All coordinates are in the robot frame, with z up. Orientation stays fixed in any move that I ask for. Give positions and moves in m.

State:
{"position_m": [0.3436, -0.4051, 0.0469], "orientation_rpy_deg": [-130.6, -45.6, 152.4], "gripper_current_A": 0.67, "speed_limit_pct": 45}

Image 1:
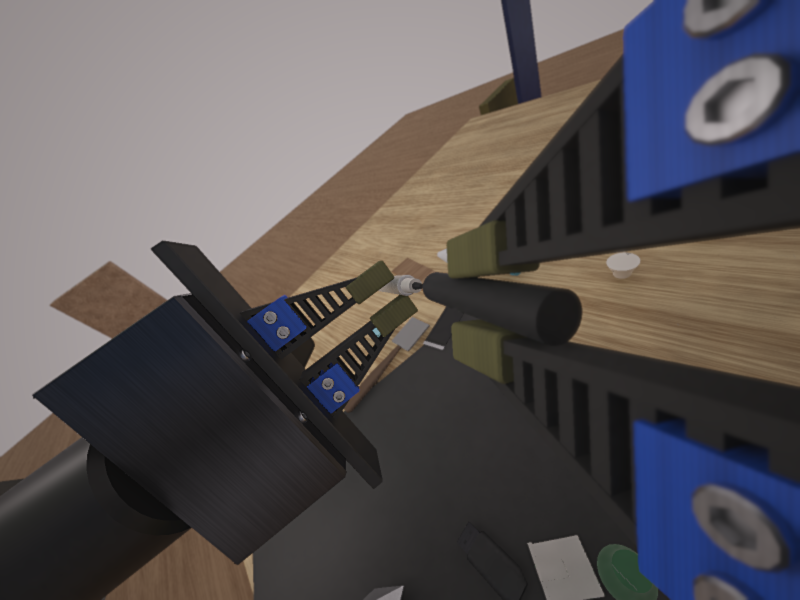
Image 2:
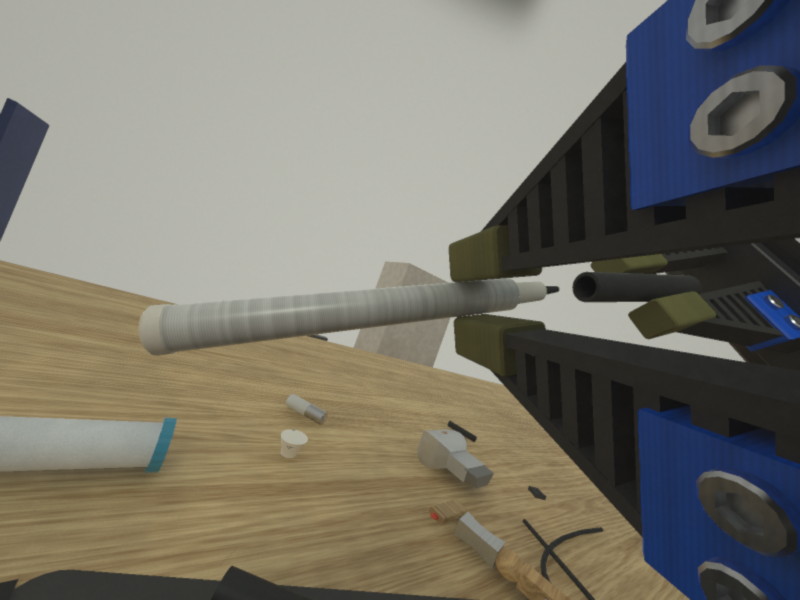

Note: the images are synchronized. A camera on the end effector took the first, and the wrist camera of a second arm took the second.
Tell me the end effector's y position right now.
-0.4051 m
